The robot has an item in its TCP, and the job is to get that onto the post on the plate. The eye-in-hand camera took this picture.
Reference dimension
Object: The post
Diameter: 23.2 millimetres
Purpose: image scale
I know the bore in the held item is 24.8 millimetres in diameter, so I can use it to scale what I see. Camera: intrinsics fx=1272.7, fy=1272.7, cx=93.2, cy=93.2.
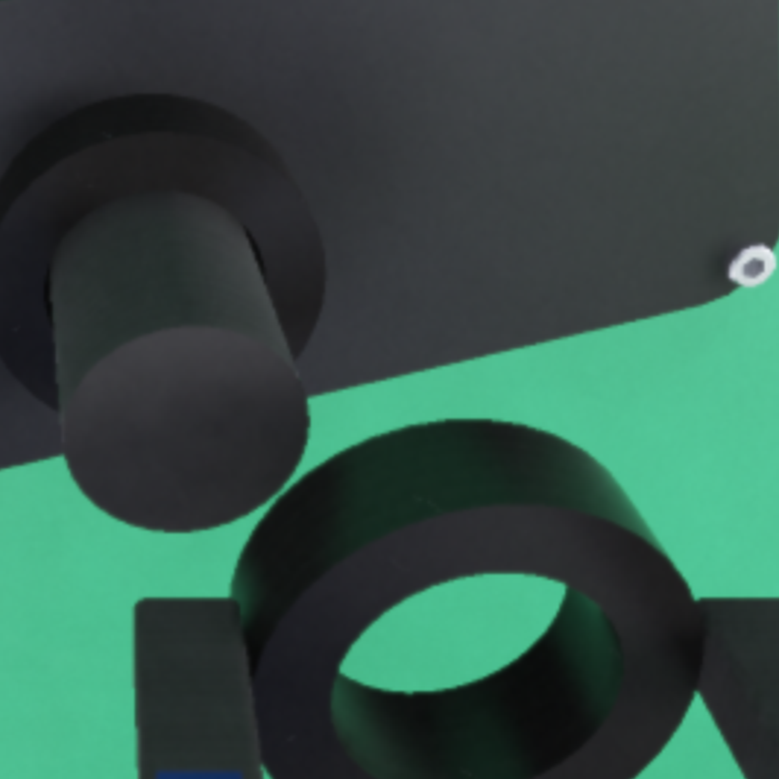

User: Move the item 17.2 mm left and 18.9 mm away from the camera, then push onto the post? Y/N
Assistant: No. That move goes the wrong way. Shift the item 17.2 mm left and 18.9 mm toward the camera. Then slide it straight on.
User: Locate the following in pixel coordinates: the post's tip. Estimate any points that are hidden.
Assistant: (186, 433)
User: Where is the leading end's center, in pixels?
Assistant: (435, 590)
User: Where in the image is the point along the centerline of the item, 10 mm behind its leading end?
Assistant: (472, 677)
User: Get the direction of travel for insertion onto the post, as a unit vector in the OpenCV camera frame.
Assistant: [-0.07, -0.37, 0.92]
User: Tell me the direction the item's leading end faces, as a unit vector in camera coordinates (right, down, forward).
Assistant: [-0.07, -0.38, 0.92]
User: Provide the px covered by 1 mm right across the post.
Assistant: 10.7
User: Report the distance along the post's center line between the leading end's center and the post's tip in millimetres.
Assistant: 8.0 mm
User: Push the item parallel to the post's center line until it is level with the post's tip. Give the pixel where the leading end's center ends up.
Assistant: (409, 530)
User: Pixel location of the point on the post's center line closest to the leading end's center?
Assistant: (199, 490)
